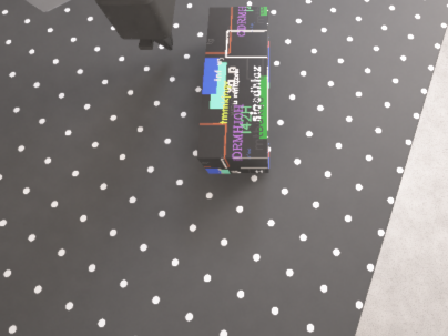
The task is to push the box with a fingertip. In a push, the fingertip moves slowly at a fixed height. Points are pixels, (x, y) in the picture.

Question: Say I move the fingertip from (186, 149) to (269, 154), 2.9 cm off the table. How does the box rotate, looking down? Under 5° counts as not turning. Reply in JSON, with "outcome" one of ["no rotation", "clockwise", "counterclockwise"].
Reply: {"outcome": "counterclockwise"}
